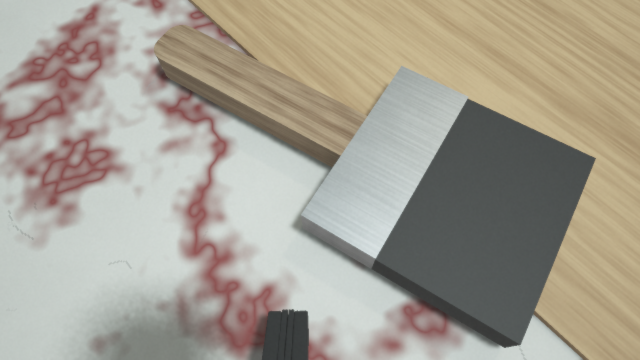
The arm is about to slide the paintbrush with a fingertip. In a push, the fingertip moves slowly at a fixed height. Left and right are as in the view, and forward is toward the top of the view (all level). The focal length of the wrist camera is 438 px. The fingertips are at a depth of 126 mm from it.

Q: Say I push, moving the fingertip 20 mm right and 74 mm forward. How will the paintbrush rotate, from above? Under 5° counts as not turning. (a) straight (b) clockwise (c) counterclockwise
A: b
